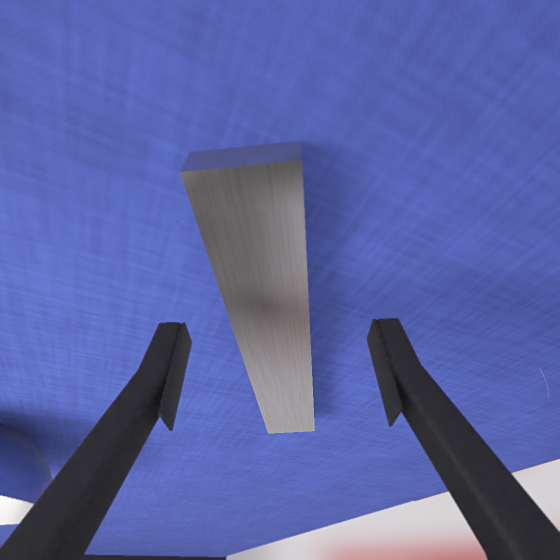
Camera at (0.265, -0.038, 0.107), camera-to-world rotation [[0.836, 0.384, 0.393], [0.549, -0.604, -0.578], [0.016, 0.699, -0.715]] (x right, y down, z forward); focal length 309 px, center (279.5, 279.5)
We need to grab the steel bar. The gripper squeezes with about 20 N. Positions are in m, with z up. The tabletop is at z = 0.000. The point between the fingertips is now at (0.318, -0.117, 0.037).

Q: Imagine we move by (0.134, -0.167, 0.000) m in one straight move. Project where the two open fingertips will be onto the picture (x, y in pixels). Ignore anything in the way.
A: (263, 479) and (342, 478)

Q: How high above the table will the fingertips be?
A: 0.037 m

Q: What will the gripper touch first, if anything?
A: Nothing
